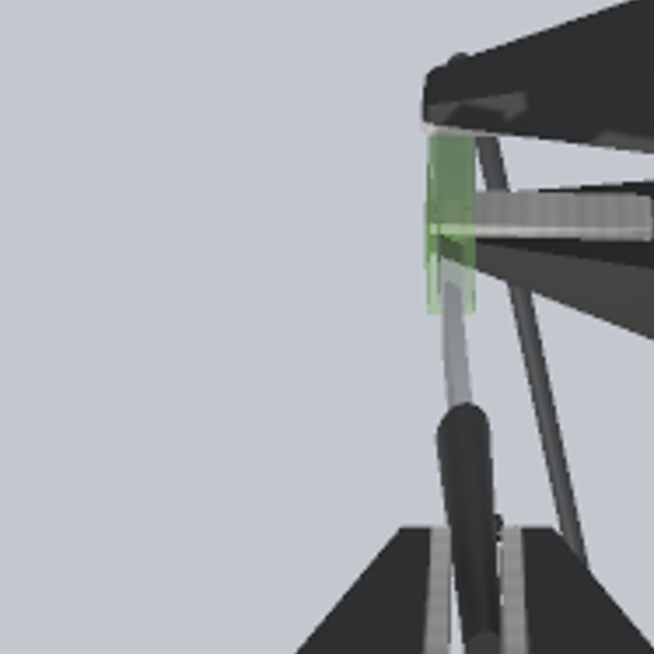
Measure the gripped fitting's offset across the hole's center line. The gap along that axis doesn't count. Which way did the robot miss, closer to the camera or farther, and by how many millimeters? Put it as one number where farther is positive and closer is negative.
+3.5 mm
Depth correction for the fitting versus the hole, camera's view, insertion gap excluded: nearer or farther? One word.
nearer
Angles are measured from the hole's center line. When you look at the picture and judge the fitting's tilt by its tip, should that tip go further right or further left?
The tip should go further right.
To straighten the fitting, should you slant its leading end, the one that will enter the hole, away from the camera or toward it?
away
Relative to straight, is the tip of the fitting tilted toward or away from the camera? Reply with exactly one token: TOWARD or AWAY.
TOWARD
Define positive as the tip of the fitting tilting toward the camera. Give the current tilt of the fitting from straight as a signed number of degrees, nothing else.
2.7
